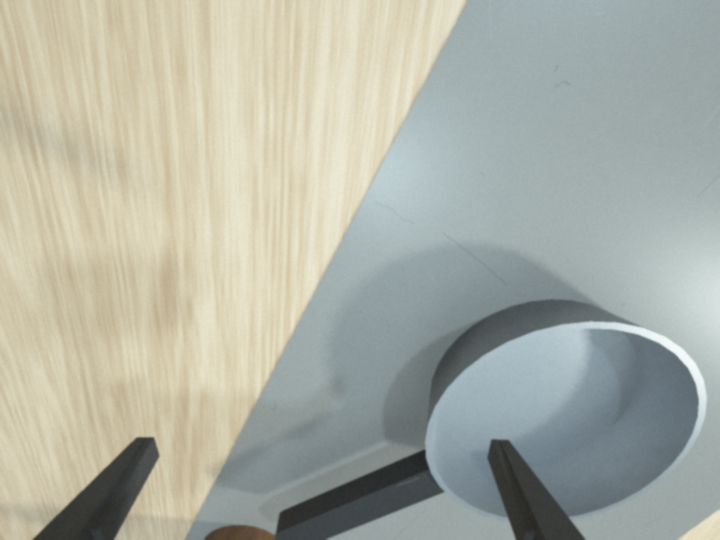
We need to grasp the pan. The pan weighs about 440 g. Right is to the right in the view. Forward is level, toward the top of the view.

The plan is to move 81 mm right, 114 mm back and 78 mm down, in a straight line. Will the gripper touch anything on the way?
Yes.

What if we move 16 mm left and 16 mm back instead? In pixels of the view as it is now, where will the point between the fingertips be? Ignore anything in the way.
(278, 481)

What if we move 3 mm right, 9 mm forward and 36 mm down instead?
(338, 353)

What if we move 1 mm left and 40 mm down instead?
(328, 366)
